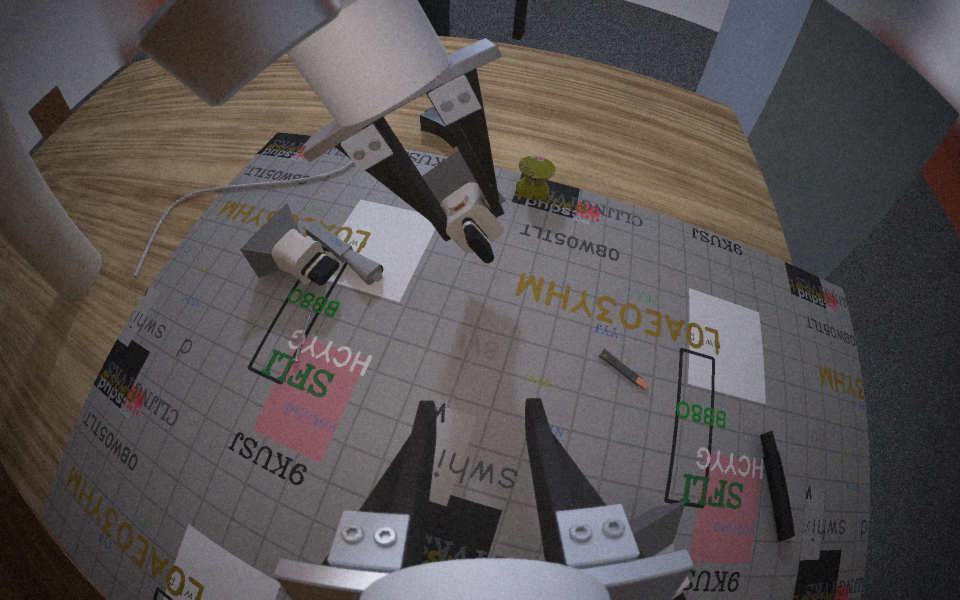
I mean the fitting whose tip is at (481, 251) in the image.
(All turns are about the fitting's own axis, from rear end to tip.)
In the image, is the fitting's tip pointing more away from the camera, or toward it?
toward
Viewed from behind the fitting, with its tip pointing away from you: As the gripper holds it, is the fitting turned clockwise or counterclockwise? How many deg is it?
9 degrees clockwise
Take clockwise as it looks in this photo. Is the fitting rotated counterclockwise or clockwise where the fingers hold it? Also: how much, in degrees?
9 degrees counterclockwise
